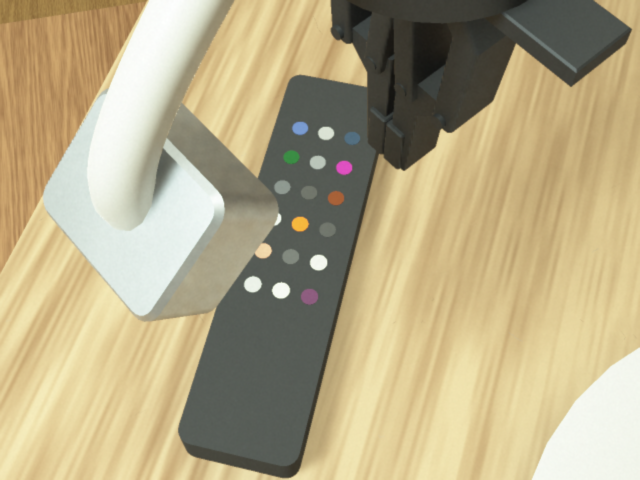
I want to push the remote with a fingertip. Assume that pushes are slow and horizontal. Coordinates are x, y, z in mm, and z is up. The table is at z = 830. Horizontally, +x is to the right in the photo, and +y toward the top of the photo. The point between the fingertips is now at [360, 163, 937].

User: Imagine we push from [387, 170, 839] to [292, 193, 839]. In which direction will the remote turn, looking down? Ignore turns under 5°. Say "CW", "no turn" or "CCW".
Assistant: CCW
